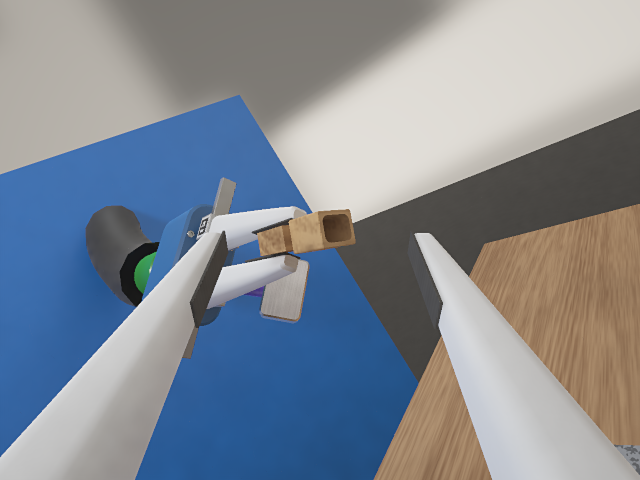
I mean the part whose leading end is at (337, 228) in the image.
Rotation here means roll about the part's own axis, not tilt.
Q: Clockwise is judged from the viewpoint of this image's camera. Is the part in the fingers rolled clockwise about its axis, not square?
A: No
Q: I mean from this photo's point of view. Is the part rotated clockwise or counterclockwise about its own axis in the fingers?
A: Counterclockwise
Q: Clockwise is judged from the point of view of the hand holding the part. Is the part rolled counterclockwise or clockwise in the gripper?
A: Clockwise
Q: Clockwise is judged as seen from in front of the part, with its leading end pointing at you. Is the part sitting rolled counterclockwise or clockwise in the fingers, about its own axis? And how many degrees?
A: Counterclockwise, 25°
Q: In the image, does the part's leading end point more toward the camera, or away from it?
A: Toward
